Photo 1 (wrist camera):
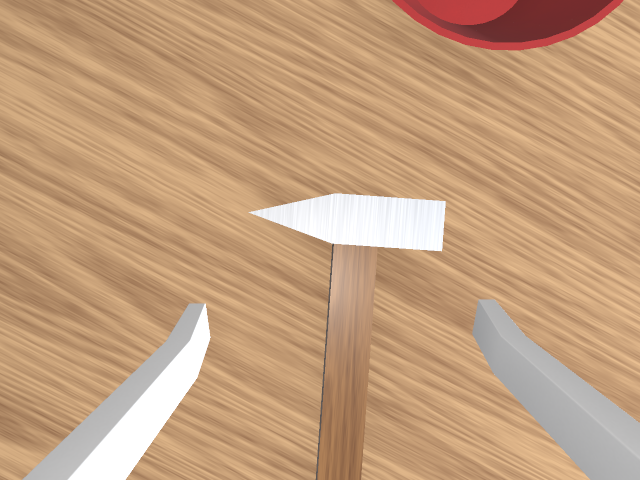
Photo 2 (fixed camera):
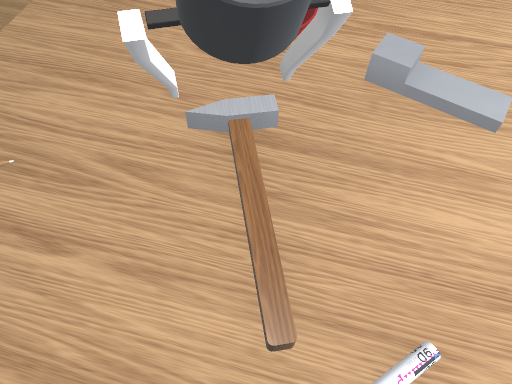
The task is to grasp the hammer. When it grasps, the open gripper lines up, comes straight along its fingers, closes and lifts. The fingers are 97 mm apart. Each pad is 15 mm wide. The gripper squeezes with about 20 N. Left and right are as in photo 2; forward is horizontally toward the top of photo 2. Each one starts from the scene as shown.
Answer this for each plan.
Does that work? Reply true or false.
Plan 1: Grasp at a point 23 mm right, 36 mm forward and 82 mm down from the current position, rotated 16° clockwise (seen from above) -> false
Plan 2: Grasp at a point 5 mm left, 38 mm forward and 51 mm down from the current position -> false
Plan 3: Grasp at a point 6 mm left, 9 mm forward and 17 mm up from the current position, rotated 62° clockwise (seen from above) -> false
